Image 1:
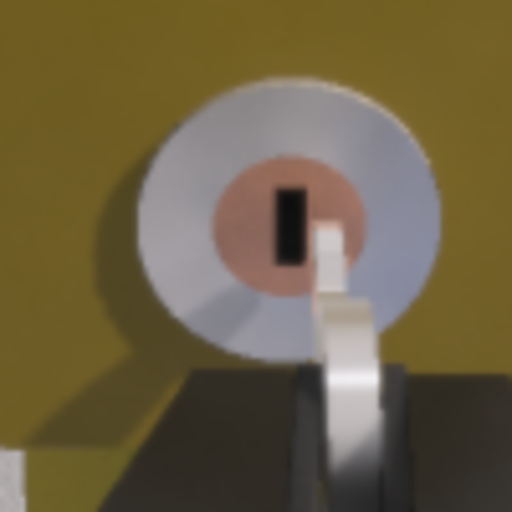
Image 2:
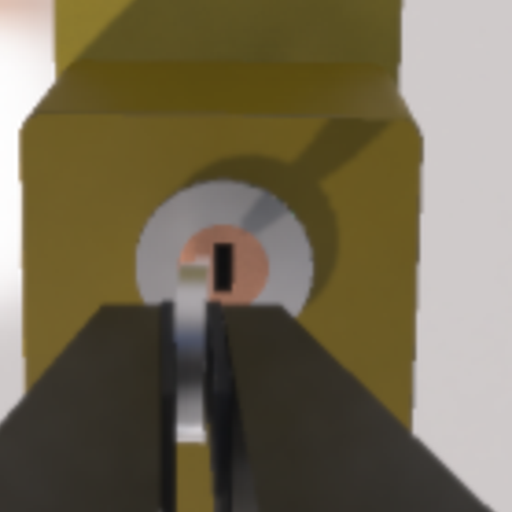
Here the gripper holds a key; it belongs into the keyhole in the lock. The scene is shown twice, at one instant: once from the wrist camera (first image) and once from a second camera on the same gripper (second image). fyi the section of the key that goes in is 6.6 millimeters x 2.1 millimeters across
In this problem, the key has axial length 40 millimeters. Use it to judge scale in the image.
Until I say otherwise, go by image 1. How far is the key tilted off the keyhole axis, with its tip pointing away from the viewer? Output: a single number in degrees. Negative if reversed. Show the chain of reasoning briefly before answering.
If it were straight, the key would be seen about 25° from end-on
It's seen about 27° from end-on
Its tail end leans 27 - 25 = 2° away from the viewer, so its tip points toward the viewer
Final answer: -2
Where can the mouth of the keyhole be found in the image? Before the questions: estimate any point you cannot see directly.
(290, 227)
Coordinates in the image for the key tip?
(324, 239)
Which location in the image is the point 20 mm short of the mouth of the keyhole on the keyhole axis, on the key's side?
(297, 343)
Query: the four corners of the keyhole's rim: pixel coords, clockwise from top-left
(274, 187), (306, 187), (305, 266), (273, 267)
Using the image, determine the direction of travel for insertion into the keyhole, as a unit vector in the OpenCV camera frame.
[-0.09, -0.38, 0.92]
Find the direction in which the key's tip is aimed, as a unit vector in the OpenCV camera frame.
[-0.09, -0.42, 0.91]
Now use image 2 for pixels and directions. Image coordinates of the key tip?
(203, 273)
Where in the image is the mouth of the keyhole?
(223, 267)
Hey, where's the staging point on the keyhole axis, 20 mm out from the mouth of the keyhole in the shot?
(219, 321)
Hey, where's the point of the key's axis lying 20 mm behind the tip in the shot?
(197, 321)
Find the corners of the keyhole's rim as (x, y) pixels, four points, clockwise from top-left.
(214, 243), (233, 243), (232, 292), (214, 292)
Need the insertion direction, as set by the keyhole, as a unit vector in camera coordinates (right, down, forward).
[0.07, -0.18, 0.98]
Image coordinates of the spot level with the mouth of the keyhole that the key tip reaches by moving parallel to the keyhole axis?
(204, 267)
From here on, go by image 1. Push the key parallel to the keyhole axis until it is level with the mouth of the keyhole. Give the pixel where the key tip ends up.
(323, 227)
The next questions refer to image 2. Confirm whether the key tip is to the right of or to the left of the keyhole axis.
left
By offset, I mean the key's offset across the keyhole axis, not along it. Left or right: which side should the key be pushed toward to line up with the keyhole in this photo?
right
